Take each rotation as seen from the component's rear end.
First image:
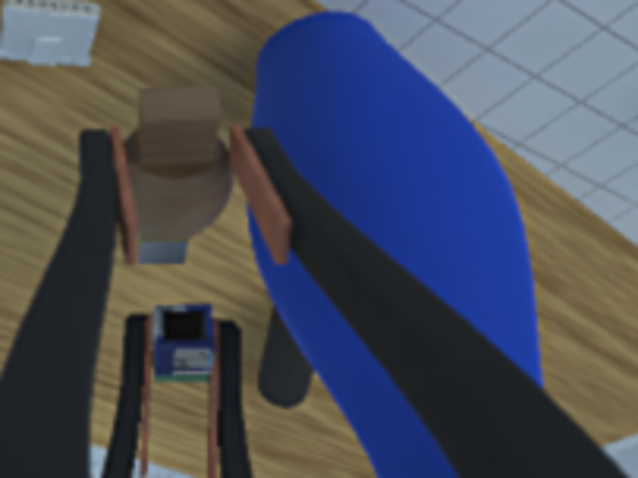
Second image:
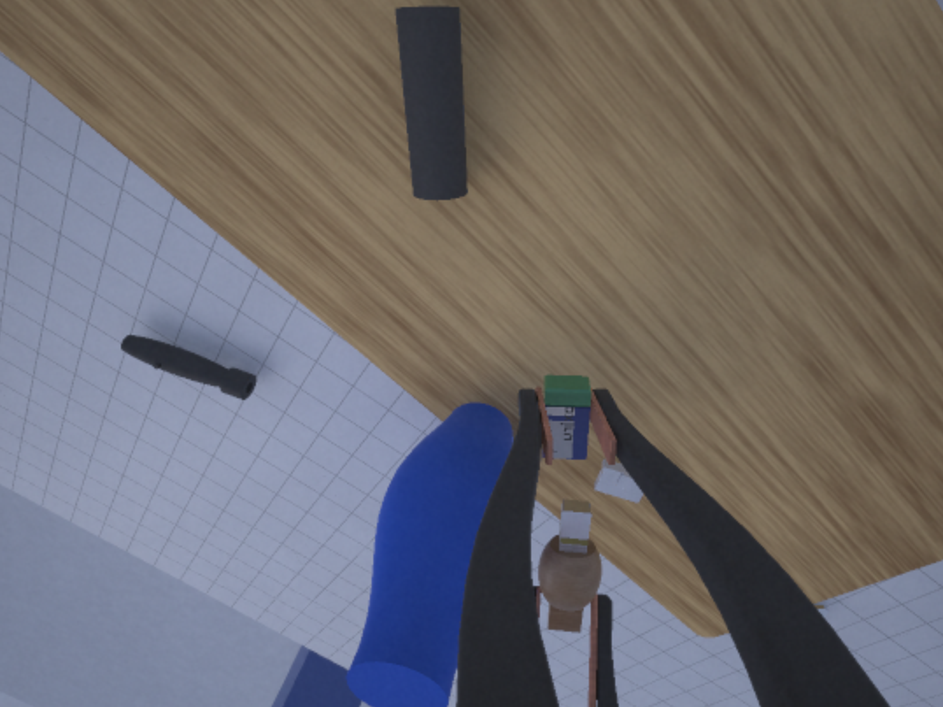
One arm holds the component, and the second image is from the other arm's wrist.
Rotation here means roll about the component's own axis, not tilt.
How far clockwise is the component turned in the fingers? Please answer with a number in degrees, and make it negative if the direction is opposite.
0

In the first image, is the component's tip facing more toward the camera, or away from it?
Away
